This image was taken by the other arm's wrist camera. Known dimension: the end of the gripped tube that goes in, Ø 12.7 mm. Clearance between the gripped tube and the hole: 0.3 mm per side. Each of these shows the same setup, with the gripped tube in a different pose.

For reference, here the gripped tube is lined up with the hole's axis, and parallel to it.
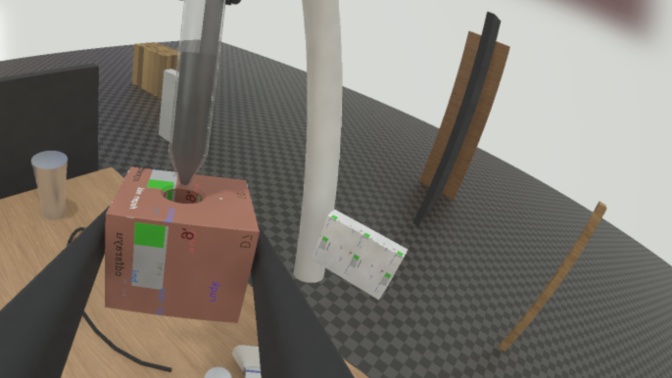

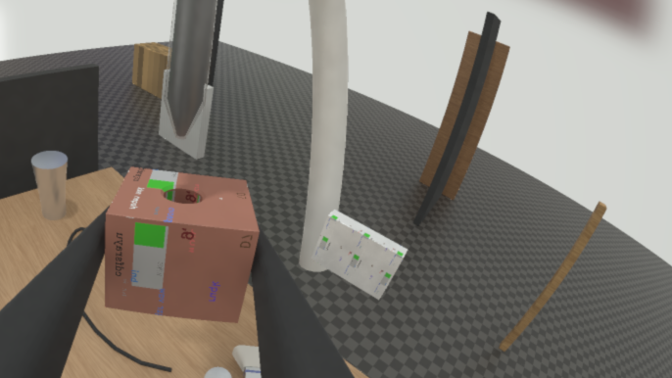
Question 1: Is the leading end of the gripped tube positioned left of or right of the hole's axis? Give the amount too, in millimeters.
Left, 2.8 mm

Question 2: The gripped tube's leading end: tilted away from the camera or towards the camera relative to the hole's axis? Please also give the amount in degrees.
0°

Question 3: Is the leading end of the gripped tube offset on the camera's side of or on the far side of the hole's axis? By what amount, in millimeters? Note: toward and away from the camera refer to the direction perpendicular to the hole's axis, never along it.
Camera's side, 3.9 mm
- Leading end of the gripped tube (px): (180, 137)
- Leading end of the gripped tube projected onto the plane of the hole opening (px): (174, 197)
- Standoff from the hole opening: 20.4 mm

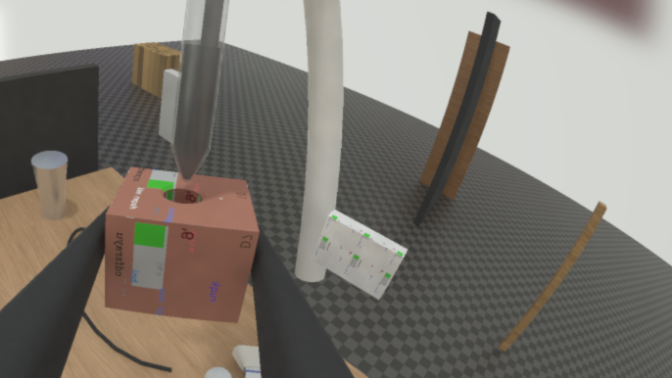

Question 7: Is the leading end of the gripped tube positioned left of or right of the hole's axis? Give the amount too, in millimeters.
Right, 0.5 mm

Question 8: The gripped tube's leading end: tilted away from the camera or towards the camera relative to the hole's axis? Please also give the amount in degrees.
0°

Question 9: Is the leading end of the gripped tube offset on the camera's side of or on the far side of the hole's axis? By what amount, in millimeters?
Camera's side, 1.6 mm
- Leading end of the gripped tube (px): (186, 180)
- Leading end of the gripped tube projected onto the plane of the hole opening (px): (184, 195)
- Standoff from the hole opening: 5.6 mm

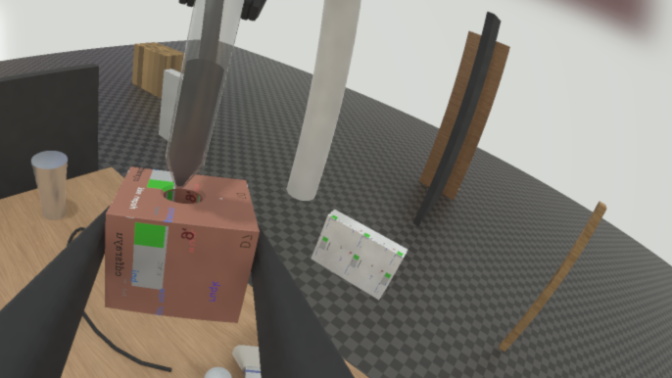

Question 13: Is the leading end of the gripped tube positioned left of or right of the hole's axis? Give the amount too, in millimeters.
Left, 1.7 mm

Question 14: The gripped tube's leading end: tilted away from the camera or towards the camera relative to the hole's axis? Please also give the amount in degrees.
Away, 18°

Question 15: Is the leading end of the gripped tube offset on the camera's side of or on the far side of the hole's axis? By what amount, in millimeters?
Far side, 0.6 mm
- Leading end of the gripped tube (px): (179, 185)
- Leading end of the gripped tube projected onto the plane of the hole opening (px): (178, 192)
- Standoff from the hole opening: 2.4 mm

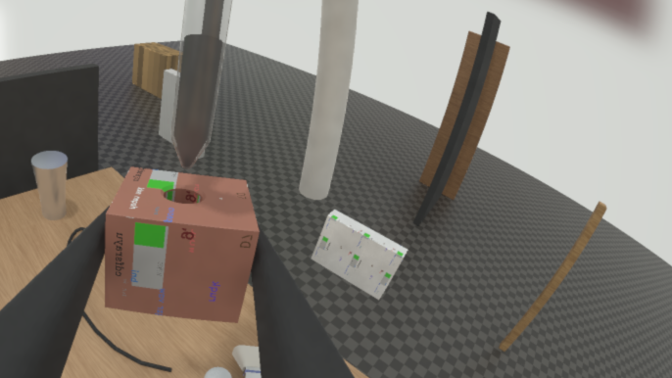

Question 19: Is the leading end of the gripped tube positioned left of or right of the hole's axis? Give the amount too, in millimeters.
Right, 0.1 mm

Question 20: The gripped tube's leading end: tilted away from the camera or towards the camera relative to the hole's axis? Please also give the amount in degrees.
Away, 16°

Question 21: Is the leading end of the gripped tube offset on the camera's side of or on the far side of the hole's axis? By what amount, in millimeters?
Far side, 1.6 mm
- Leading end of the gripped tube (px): (186, 166)
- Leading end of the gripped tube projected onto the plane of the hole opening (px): (183, 191)
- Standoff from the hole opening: 9.2 mm

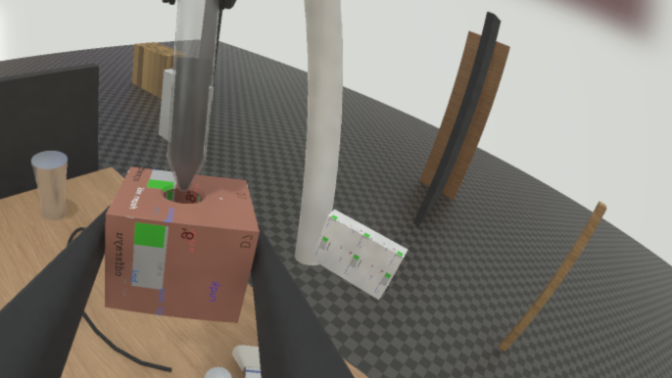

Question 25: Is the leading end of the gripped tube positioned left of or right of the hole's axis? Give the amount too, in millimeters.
0.0 mm

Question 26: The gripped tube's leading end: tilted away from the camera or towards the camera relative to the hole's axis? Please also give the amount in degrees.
Towards, 1°

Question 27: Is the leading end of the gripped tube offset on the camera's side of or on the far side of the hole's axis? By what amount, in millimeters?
0.0 mm
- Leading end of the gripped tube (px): (183, 190)
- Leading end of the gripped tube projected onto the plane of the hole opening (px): (183, 193)
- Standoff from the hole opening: 1.3 mm

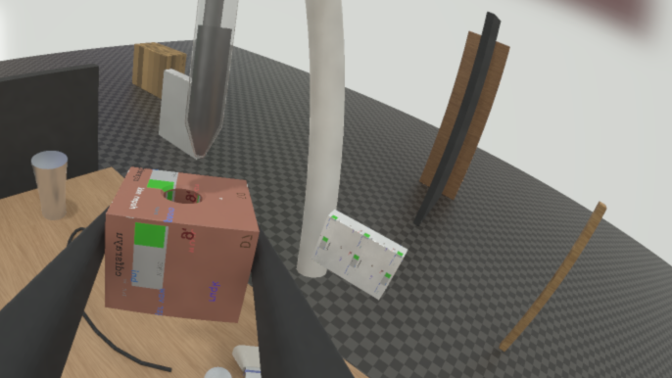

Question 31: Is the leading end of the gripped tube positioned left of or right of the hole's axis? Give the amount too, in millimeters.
Right, 3.9 mm

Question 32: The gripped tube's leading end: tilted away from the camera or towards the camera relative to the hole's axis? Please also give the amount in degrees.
Away, 2°

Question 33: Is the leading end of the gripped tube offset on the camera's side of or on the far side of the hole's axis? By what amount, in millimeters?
Far side, 5.5 mm
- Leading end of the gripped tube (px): (199, 156)
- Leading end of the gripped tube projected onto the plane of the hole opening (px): (195, 188)
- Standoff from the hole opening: 12.0 mm

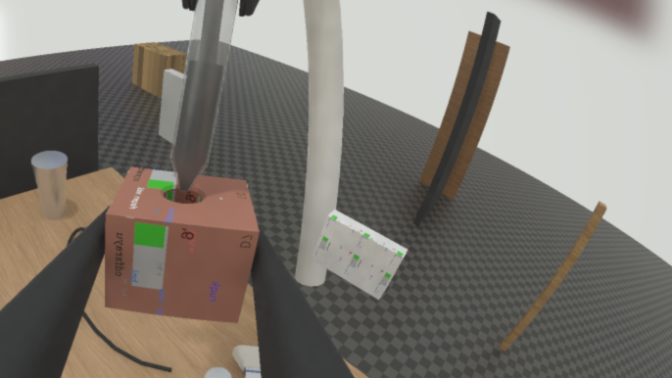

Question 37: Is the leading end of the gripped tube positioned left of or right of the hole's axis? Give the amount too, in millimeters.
Right, 0.1 mm

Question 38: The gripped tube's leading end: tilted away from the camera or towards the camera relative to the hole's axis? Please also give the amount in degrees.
0°

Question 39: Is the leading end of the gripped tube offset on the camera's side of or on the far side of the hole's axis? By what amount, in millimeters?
Far side, 1.6 mm
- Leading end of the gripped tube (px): (183, 191)
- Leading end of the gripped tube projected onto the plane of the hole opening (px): (183, 191)
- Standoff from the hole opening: 0.2 mm
